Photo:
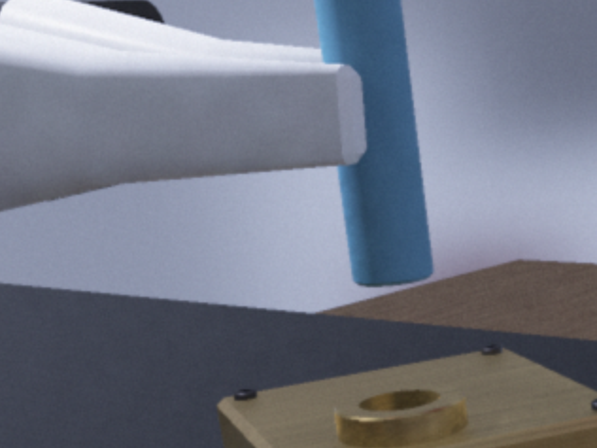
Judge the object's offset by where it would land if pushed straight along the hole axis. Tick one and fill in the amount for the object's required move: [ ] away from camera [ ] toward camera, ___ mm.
Toward camera, 5 mm
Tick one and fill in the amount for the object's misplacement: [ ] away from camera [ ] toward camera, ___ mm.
Away from camera, 5 mm
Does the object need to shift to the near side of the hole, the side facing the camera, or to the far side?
near
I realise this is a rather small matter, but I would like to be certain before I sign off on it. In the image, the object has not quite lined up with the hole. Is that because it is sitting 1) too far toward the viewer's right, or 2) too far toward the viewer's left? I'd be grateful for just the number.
1
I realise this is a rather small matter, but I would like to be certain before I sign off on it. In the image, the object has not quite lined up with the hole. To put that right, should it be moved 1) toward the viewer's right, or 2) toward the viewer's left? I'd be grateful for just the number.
2
